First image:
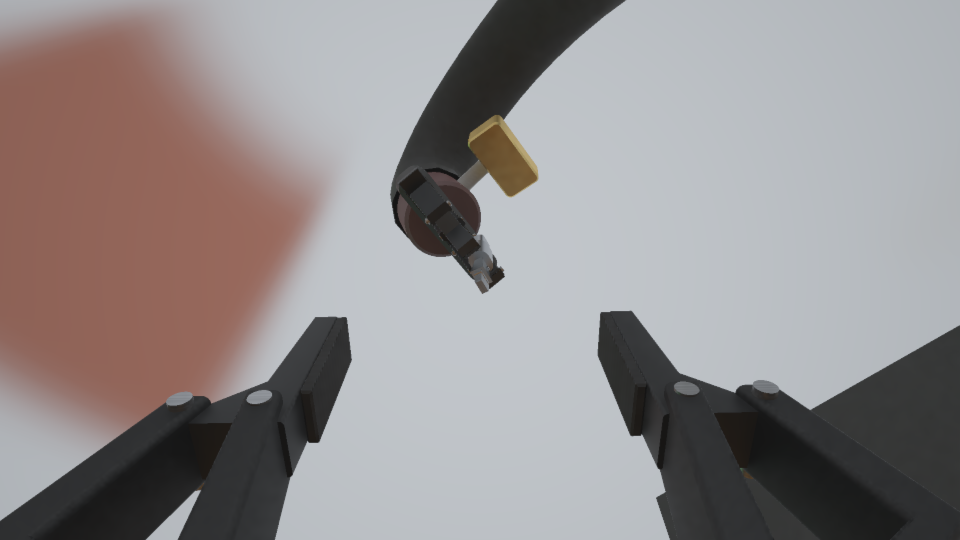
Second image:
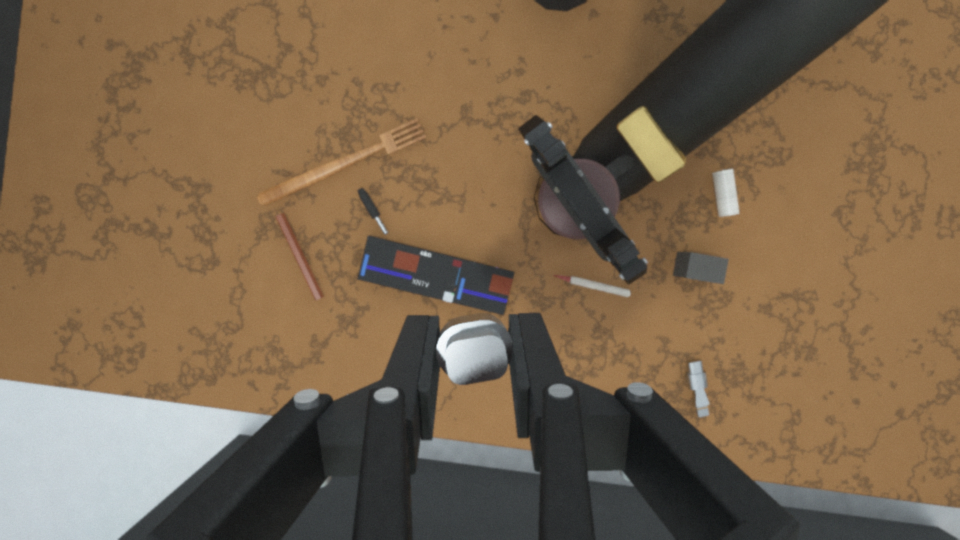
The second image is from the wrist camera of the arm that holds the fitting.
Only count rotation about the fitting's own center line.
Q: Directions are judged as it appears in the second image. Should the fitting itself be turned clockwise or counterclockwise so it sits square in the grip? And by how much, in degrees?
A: clockwise, 8°
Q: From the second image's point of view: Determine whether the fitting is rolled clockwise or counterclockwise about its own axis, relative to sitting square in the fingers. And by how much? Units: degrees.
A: counterclockwise, 8°
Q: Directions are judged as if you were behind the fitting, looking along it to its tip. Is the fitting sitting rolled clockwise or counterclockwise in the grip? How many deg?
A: counterclockwise, 8°
